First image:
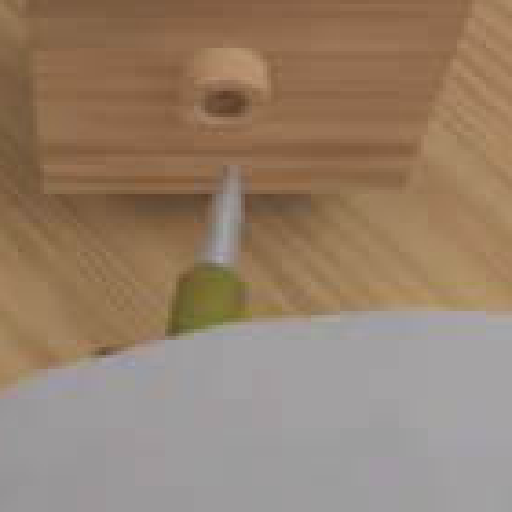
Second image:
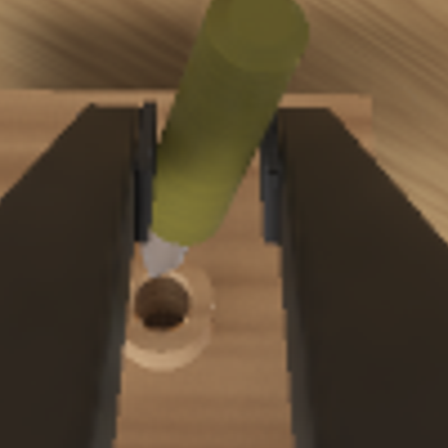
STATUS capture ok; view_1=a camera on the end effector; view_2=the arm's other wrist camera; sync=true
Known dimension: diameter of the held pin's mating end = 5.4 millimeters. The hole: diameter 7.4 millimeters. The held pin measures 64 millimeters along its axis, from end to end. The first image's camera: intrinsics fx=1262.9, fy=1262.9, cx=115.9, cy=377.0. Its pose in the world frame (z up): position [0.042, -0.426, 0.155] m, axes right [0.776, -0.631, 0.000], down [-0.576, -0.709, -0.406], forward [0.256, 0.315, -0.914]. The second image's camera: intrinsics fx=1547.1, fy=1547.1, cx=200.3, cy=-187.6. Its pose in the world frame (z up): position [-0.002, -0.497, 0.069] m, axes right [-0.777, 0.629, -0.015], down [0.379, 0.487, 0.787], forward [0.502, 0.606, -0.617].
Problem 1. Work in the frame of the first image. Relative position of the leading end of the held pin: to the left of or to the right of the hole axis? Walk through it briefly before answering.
Leading end at [234, 160], hole at [224, 108]
Gap along the axis ≈ 9.8 mm
Pushed straight in, it lands at [231, 106]
Its miss has a component of 7.4 px right
Scale that way ≈ 6.53 px/mm
Offset = 7.4 / 6.53 = 1.1 mm
So: Right

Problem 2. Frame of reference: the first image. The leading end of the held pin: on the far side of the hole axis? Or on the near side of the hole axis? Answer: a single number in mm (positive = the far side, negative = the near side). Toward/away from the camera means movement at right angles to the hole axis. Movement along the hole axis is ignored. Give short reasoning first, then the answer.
The first image: leading end at [234, 160], hole at [224, 108]
The second image: leading end at [152, 275], hole at [162, 301]
Let g be the gap along the axis, d the offset away from the first image's camera, and s the offset to the right in the first image
s ≈ 1.1 mm
In the first image it looks 7.8 mm out along the axis: 0.81 g + 0.59 d = 7.8
In the second image it looks 3.2 mm out along the axis: 0.35 g + 0.94 d - 0.03 s = 3.2
Solving: g = 9.8 mm, d = -0.2 mm
So: -0.2

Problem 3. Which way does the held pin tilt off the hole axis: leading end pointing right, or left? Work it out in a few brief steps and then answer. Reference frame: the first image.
Leading end at [234, 160]
20 mm back along its center line: [213, 276]
If it were straight, that would be at [239, 277]
The difference has a component of 25.8 px left
At about 6.96 px/mm, that's 25.8 / 6.96 = 3.7 mm
Its tail end leans asin(3.7 / 20) = 11° that way, so its leading end points right
So: Right
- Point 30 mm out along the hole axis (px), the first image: [231, 280]
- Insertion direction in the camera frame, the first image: [0.00, -0.91, 0.41]
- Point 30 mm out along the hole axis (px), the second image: [157, 206]
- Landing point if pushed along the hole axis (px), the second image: [153, 303]
